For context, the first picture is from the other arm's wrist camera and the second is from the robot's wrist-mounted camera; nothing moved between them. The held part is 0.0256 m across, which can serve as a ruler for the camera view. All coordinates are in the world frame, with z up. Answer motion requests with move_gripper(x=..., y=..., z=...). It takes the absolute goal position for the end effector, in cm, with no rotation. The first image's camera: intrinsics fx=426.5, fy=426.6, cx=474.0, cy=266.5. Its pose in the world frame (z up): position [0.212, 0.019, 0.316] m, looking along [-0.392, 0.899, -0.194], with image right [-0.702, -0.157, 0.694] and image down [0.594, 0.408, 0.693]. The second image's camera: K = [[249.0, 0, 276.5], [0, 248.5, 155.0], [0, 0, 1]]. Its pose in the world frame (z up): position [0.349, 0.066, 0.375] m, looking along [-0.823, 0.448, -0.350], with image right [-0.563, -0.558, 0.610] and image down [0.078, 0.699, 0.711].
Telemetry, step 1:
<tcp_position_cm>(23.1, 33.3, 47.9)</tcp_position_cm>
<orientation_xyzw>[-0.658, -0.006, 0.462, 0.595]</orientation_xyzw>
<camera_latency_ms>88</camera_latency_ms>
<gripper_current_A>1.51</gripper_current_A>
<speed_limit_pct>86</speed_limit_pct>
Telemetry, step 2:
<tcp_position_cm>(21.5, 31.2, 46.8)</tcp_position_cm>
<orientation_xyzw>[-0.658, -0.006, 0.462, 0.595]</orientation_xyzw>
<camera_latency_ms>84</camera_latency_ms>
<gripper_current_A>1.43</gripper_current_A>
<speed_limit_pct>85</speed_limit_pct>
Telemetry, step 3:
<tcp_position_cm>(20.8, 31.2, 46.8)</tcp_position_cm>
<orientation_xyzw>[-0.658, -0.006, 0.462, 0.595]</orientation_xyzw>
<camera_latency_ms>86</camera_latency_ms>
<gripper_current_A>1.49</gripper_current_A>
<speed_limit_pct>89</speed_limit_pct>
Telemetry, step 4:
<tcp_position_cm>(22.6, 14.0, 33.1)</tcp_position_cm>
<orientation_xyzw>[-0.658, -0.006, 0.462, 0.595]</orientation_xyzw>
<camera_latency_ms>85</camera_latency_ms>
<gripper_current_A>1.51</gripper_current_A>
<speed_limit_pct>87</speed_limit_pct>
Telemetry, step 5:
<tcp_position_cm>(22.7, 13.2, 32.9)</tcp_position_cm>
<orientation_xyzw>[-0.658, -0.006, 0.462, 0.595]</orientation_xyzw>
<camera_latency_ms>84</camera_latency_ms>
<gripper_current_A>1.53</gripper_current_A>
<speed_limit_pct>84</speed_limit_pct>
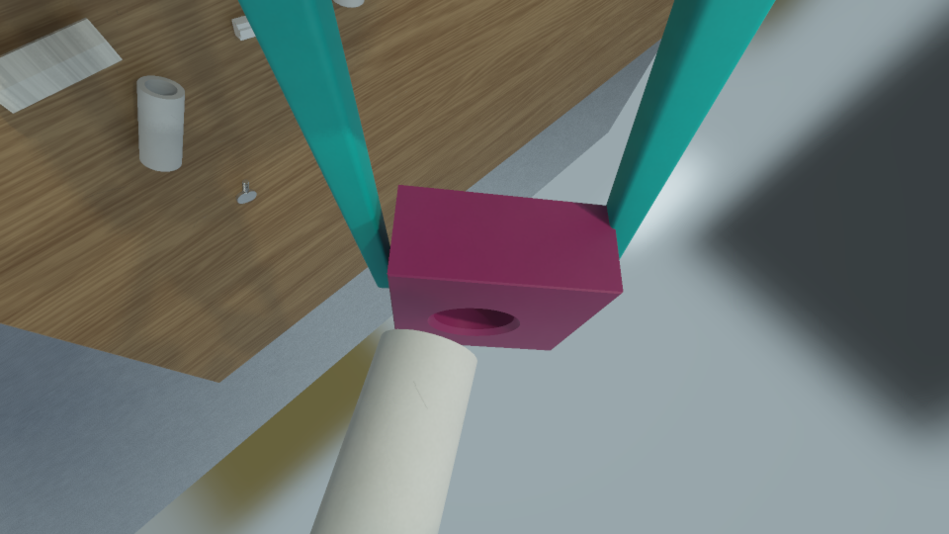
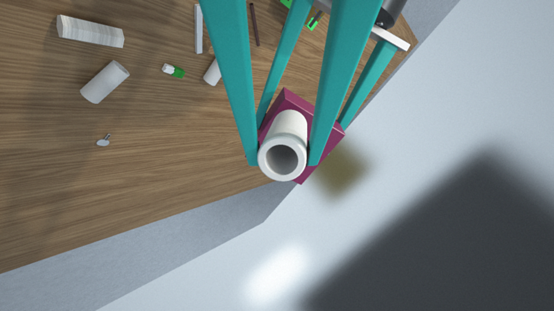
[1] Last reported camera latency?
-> 84 ms

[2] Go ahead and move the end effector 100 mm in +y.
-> move_gripper(x=22.7, y=23.2, z=32.9)
